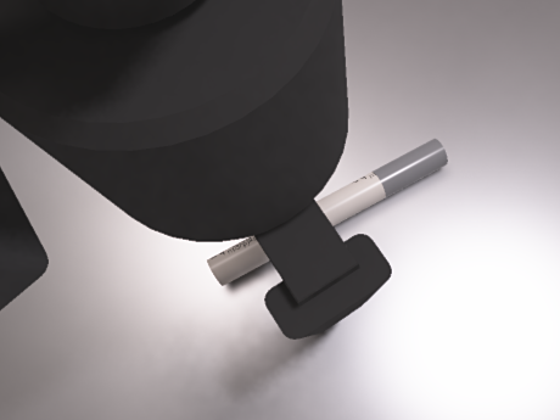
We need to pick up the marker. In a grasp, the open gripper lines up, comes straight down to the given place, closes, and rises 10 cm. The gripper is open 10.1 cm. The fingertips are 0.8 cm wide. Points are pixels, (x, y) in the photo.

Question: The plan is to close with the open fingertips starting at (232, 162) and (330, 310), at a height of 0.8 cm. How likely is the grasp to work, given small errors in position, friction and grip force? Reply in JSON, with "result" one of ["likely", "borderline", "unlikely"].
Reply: {"result": "borderline"}
